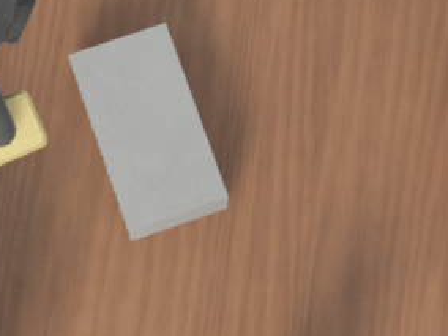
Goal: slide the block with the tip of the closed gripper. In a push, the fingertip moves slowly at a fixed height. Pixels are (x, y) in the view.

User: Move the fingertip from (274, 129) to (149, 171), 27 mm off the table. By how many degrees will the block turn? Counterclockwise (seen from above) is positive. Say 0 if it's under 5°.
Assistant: -38
